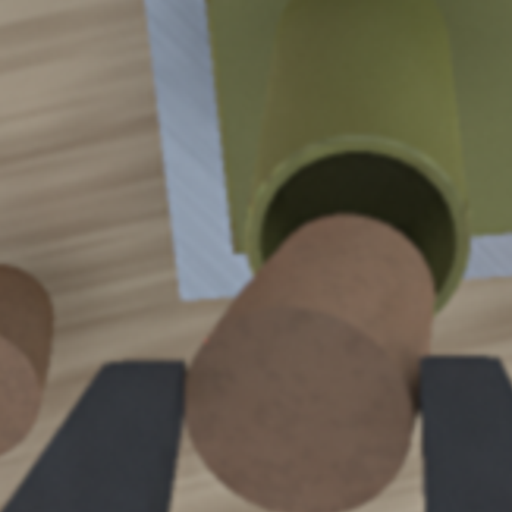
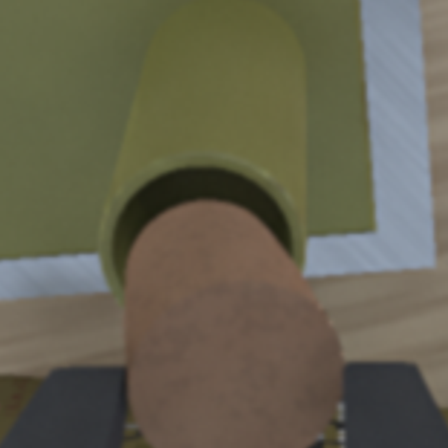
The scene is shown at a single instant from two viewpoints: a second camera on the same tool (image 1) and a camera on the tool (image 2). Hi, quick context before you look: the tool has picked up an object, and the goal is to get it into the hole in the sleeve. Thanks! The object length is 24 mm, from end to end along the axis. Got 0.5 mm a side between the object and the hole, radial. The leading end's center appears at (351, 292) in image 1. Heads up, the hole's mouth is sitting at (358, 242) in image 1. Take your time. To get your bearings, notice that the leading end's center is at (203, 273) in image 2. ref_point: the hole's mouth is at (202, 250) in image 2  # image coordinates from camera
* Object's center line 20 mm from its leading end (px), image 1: (306, 393)
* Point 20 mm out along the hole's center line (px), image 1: (356, 334)
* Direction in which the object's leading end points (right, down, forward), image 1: [0.16, -0.30, 0.94]
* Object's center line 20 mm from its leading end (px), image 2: (232, 362)
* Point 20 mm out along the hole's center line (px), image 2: (191, 334)
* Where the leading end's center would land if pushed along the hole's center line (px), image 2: (207, 239)
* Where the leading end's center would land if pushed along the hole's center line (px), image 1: (352, 254)
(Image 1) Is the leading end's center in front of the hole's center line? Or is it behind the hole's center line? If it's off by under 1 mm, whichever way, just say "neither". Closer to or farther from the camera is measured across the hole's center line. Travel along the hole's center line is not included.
Behind
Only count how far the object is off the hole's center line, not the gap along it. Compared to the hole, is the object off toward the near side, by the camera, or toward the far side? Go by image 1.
Toward the far side, 1 mm.
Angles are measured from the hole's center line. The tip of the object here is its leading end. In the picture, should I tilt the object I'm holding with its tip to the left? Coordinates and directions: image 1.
Yes
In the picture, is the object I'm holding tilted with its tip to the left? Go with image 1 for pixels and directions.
No
